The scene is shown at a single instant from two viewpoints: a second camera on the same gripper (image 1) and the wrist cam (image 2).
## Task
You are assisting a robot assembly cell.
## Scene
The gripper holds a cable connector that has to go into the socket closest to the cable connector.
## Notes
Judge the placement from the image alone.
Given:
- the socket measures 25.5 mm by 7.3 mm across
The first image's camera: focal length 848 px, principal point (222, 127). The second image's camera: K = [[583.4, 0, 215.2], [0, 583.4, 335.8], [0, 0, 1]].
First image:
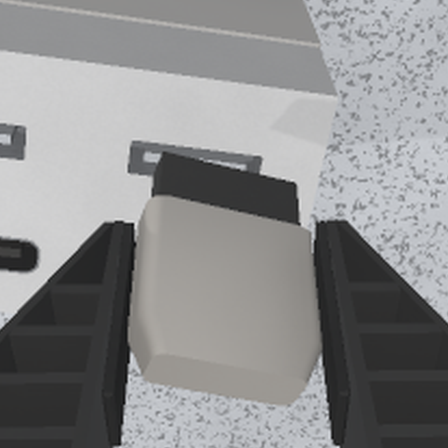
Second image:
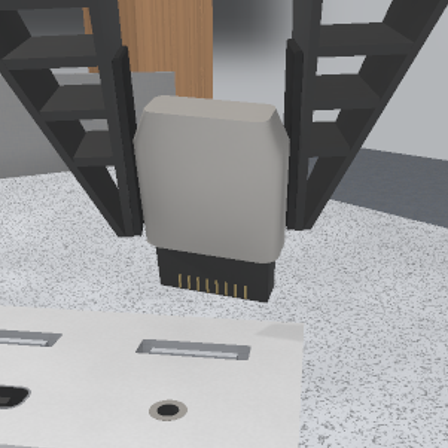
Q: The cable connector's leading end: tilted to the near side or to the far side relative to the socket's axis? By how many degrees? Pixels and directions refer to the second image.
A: Far side, 17°

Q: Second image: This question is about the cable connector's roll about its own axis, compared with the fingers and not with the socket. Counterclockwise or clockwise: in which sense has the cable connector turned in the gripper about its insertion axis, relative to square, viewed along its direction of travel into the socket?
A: Clockwise

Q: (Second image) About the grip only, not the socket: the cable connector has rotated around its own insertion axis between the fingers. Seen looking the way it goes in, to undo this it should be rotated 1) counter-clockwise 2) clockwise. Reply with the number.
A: 1

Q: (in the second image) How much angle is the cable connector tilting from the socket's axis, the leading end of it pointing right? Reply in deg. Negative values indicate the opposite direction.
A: +2

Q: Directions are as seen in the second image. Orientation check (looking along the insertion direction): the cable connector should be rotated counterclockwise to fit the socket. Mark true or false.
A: True

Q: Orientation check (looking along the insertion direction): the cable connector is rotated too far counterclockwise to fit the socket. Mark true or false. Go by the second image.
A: False

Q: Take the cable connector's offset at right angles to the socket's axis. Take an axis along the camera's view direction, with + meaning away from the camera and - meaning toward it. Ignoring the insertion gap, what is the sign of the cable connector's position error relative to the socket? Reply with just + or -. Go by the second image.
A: +

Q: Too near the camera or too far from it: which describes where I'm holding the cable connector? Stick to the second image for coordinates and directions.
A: Too far from it.
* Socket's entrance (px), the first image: (194, 165)
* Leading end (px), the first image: (225, 178)
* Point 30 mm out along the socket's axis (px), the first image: (195, 252)
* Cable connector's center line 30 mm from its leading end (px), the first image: (225, 322)
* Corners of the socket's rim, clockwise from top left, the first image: (131, 139), (263, 156), (256, 189), (126, 173)
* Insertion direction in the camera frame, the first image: [-0.03, -0.43, 0.90]
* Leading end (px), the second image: (217, 285)
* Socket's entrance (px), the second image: (193, 349)
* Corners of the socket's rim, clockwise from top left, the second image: (143, 338), (251, 345), (248, 360), (134, 352)
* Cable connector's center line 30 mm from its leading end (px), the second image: (211, 159)
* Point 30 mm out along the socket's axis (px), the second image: (190, 218)
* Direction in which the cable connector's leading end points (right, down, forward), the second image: [0.04, 0.73, 0.68]
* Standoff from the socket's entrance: 13.6 mm
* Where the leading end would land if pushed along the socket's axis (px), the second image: (217, 340)
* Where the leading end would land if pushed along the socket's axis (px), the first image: (222, 143)

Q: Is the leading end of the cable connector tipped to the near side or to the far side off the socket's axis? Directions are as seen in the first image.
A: Near side
